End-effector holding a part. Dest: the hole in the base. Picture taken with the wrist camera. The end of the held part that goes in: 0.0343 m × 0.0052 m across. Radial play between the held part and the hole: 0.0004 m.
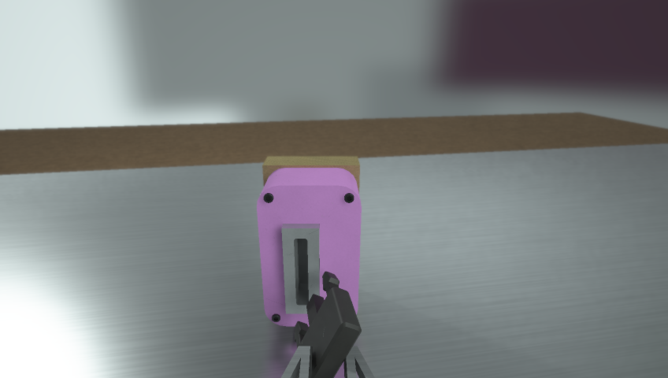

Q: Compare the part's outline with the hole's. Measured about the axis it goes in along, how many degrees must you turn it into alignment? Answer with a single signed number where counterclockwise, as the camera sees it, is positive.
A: +27 degrees

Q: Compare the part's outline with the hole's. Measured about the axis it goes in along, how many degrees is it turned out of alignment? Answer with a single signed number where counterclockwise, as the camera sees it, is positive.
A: -27 degrees

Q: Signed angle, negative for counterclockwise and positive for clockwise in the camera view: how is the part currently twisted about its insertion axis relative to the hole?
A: 27°

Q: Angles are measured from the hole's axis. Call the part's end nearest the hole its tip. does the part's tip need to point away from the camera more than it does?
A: no

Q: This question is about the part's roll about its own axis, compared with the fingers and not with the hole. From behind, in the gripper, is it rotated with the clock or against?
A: with

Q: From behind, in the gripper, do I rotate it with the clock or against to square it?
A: against

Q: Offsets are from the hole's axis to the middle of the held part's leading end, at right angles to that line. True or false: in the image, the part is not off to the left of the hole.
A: True

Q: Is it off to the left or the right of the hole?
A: right

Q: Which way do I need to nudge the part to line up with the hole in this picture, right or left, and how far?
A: Left, 7 mm

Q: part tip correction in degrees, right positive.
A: 8

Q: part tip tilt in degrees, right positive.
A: -8

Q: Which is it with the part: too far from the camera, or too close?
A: Too far from the camera, 10 mm.

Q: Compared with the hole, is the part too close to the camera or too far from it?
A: Too far
